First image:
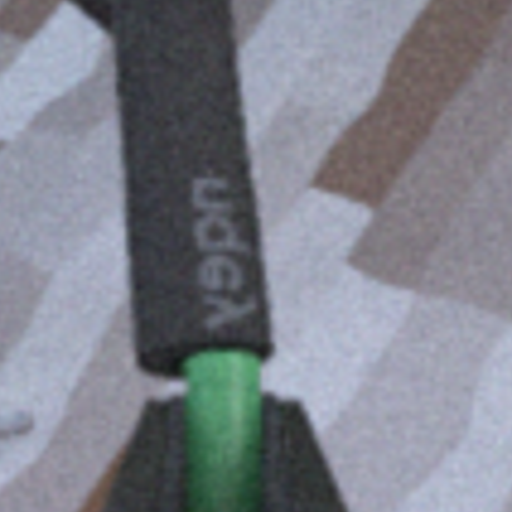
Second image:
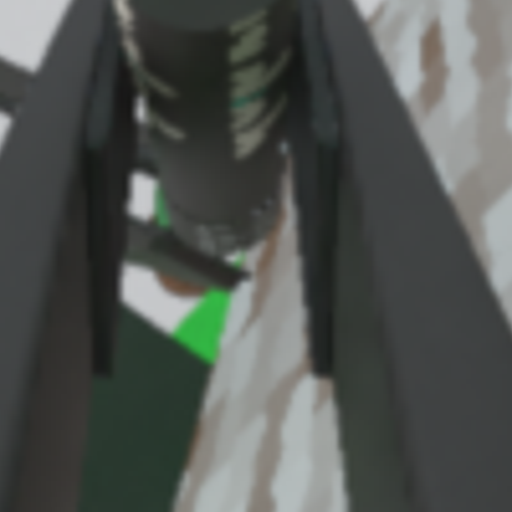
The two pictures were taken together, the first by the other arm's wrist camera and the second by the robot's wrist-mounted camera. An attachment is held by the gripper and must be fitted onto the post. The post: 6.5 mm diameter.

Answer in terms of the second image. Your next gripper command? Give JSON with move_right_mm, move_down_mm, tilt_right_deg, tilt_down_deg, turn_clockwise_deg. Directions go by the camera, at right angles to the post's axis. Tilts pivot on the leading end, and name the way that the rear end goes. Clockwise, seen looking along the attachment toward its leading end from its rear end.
{"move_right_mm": -4.3, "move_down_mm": -0.2, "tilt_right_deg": 2, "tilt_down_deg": 7, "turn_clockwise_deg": 0}
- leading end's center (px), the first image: (205, 361)
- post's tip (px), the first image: (223, 366)
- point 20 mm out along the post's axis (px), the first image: (221, 161)
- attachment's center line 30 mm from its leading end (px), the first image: (176, 64)
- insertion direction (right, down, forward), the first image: [0.01, 0.90, -0.43]
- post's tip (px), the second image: (182, 198)
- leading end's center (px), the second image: (223, 198)
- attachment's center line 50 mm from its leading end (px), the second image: (211, 52)
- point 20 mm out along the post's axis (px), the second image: (180, 176)
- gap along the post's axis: 2.0 mm
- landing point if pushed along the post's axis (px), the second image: (223, 200)
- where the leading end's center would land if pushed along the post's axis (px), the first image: (205, 382)
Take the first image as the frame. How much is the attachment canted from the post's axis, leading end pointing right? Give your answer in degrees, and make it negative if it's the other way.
5
